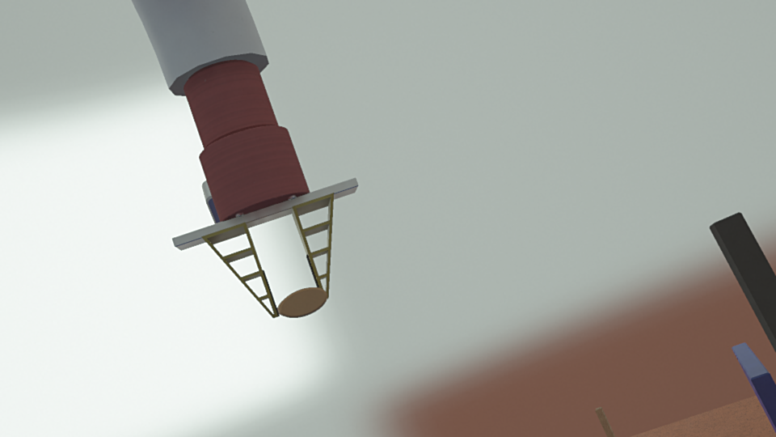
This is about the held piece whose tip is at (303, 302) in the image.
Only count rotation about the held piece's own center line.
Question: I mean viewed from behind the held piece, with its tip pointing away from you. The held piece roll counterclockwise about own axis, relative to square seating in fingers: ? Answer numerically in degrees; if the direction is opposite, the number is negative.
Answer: -0.4
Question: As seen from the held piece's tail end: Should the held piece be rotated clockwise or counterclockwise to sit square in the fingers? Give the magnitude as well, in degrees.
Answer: counterclockwise, 0.4°
